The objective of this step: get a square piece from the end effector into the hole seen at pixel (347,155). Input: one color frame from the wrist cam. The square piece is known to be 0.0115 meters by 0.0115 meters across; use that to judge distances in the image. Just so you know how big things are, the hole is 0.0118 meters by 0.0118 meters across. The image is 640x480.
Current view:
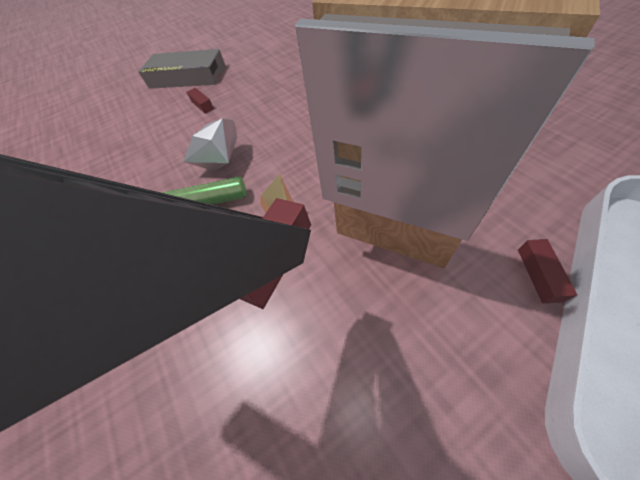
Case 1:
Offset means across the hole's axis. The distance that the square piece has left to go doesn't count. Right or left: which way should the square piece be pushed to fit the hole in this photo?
It should be pushed to the right.

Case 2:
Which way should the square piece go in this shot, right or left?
It should go right.

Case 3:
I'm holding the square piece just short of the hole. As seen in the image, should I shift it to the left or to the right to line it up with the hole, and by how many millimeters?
To the right, 6 mm

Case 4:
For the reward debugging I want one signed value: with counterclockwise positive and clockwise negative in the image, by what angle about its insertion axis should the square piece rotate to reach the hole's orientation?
-6°

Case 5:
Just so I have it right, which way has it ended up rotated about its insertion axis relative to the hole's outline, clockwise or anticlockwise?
Anticlockwise

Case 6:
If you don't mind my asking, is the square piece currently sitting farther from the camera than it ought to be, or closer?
farther

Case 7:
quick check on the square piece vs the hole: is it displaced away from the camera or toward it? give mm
away from the camera, 4 mm
